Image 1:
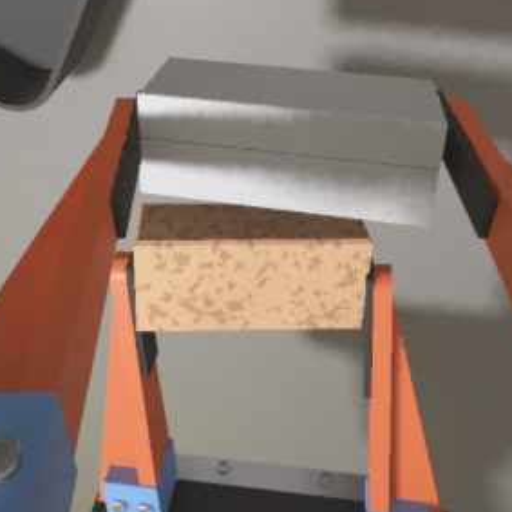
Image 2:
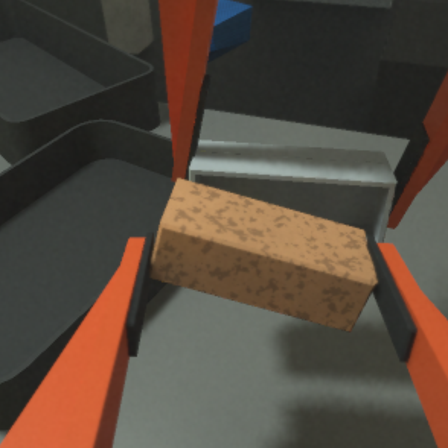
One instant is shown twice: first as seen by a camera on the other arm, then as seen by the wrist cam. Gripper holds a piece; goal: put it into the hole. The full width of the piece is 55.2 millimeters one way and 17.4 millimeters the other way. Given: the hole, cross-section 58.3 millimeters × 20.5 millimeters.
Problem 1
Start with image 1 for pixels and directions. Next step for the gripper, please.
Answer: Roll the piece 13 degrees anticlockwise, as seen from its back end. Move the piece 7 mm to the right. Then push it straight in.

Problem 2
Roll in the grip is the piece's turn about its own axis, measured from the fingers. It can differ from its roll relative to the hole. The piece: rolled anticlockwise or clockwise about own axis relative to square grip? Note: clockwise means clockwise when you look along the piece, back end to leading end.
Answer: Clockwise

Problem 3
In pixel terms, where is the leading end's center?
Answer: (251,220)

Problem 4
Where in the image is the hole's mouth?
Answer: (285,182)

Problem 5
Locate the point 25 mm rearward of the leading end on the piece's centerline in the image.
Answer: (247,302)

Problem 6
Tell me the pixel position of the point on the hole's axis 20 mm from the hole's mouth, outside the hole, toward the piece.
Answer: (280,253)

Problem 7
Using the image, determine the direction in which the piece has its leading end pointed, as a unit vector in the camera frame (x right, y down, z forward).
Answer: [0.03, -0.92, -0.40]

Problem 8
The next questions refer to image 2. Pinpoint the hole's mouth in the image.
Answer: (287,210)

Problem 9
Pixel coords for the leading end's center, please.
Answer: (262,227)

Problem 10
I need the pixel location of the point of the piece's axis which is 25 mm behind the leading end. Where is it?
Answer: (259,277)

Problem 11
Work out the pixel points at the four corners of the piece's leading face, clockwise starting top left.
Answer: (180,179), (359,230), (339,272), (169,225)

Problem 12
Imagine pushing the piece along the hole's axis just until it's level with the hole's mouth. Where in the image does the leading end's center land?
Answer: (264,208)

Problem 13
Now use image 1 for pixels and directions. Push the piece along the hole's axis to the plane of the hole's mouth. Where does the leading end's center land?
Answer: (253,178)

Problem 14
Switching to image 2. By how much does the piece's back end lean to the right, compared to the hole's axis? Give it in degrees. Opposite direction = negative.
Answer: 0
